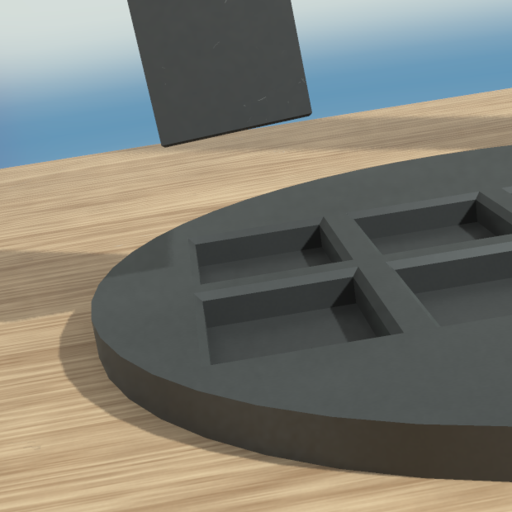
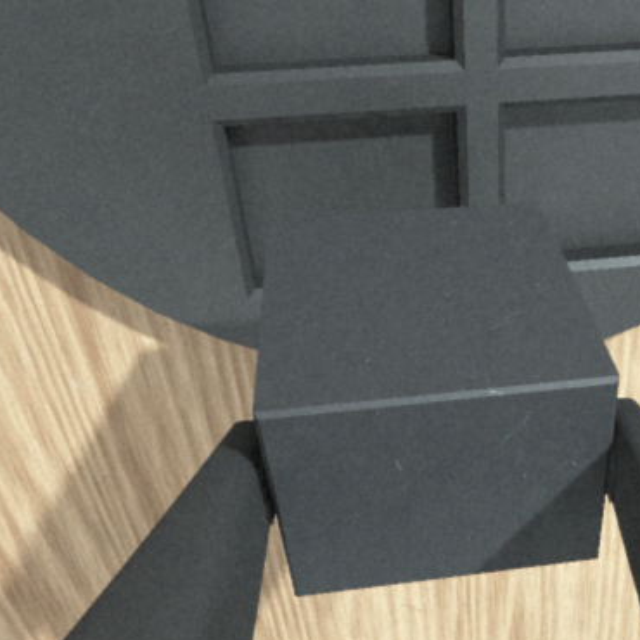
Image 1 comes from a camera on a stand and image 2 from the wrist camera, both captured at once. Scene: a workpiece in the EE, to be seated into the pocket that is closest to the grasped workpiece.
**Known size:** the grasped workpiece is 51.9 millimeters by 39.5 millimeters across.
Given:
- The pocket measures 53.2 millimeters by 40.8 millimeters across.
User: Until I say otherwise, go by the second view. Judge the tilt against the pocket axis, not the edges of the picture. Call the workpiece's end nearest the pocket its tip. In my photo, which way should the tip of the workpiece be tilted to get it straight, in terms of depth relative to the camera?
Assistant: Away from the camera

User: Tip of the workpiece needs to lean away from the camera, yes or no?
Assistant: Yes

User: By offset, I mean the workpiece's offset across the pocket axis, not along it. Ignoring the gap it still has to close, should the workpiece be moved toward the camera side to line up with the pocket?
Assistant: Yes

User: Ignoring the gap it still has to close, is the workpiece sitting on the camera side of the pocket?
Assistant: No

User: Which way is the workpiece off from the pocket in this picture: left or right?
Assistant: right

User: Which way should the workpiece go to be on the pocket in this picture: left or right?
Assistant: left

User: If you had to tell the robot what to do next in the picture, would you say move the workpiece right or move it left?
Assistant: I'd say move it left.
